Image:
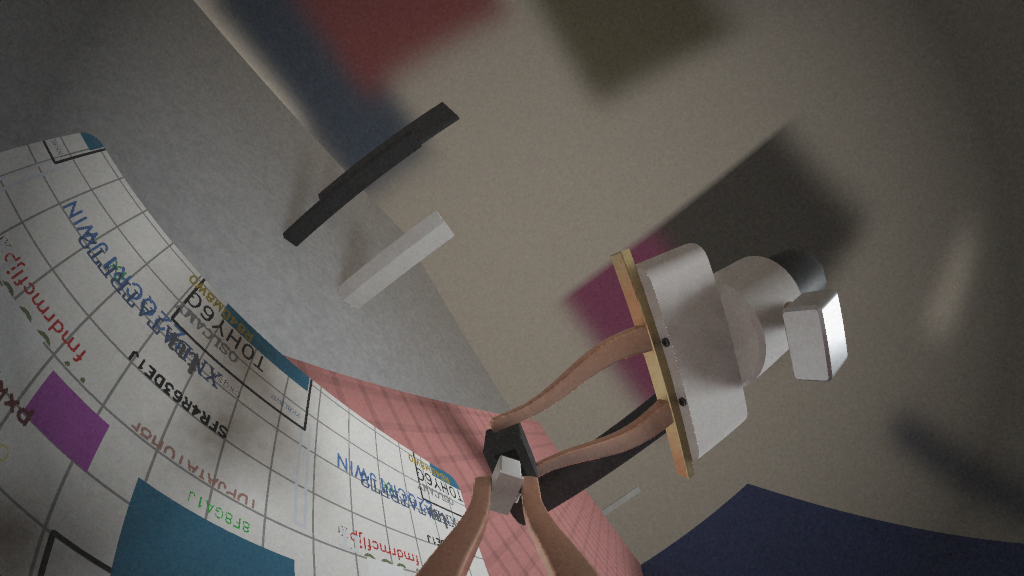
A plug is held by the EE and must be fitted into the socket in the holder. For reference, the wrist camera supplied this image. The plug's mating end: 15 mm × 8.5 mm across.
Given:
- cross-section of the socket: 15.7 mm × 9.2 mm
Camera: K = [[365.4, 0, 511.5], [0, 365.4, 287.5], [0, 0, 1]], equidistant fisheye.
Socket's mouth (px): (511, 467)
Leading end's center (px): (504, 473)
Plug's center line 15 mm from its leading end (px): (504, 491)
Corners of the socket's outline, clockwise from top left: (493, 455), (515, 448), (528, 479), (507, 486)
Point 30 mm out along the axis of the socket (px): (513, 506)
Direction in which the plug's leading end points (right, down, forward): [-0.02, 0.05, 1.00]
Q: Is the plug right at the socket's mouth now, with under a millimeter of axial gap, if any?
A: No
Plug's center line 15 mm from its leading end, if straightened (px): (504, 491)
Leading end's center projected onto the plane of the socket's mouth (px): (504, 469)
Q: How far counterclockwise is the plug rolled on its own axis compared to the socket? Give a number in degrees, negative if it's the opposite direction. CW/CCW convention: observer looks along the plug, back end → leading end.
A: -40.6
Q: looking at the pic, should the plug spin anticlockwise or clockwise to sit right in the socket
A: anticlockwise
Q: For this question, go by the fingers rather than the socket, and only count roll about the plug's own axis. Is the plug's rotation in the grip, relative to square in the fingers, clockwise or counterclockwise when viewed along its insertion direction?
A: Clockwise
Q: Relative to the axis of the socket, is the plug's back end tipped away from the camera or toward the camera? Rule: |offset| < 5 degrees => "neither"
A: neither
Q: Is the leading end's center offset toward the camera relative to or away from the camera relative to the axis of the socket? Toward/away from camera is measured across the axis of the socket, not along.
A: Away
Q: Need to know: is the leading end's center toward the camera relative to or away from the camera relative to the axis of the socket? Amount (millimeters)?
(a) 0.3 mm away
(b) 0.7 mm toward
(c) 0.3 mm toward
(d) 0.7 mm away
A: d
